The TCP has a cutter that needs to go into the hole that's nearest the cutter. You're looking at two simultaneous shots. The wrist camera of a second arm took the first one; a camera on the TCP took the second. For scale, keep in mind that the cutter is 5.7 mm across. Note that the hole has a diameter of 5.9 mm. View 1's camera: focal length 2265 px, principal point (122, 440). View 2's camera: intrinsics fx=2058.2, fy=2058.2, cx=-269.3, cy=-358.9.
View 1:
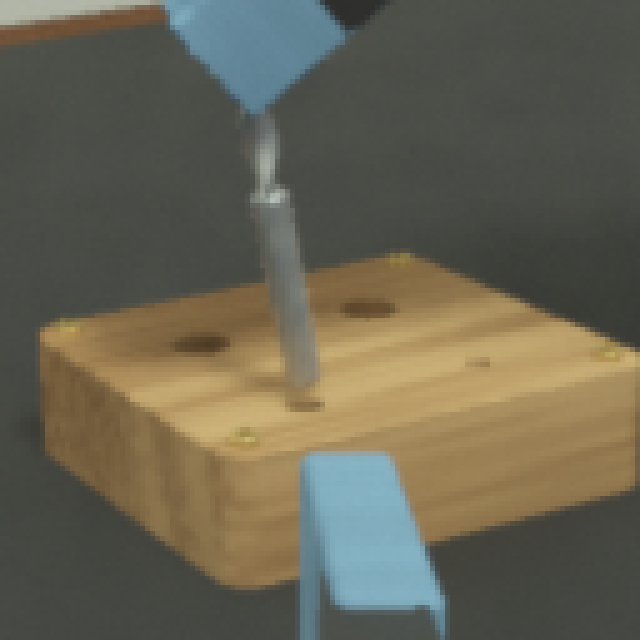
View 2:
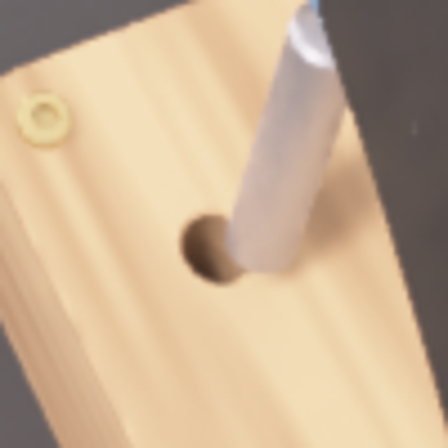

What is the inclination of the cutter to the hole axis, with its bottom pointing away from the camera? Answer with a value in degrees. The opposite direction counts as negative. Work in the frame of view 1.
4
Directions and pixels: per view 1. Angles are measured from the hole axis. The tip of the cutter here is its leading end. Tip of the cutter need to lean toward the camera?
Yes
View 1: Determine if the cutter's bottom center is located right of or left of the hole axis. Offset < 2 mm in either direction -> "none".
none
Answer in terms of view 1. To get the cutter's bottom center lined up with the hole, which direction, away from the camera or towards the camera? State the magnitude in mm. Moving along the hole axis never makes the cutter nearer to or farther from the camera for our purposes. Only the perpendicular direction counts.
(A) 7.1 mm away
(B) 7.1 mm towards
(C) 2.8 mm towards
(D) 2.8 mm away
C
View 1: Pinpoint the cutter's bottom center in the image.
(304, 381)
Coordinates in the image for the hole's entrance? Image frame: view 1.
(303, 404)
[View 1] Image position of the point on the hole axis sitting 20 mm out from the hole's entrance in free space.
(301, 281)
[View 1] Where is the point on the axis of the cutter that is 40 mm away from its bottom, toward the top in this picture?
(258, 139)
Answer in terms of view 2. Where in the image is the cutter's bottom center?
(259, 245)
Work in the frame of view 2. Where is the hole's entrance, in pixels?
(217, 247)
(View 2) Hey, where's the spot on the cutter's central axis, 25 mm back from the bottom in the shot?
(314, 80)
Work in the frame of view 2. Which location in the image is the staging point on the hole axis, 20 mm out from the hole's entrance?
(274, 160)
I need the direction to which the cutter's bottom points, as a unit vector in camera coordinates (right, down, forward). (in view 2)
[0.02, 0.70, 0.71]
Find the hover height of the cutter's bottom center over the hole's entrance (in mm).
2.7 mm
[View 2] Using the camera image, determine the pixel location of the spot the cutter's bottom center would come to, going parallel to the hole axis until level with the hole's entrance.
(251, 256)
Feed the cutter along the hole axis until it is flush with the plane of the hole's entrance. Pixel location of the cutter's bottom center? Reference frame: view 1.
(305, 397)
